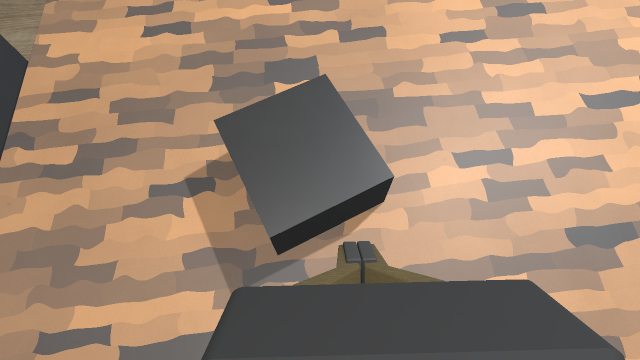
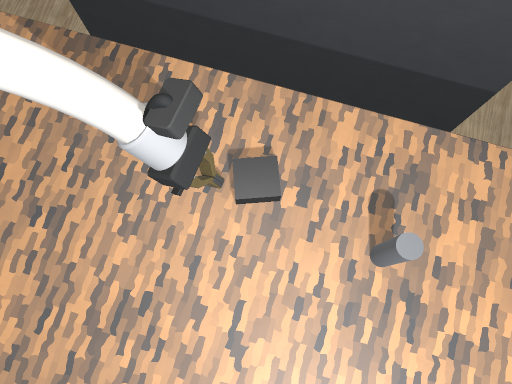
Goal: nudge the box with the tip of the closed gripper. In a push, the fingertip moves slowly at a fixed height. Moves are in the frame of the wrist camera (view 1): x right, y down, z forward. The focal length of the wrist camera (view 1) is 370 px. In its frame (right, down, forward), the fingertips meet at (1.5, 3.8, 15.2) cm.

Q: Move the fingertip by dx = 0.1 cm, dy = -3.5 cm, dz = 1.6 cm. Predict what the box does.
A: It slides, and turns counterclockwise by about 25° (seen from above).

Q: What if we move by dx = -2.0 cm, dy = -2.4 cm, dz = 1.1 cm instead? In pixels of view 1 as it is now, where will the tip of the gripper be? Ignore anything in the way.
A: (308, 211)
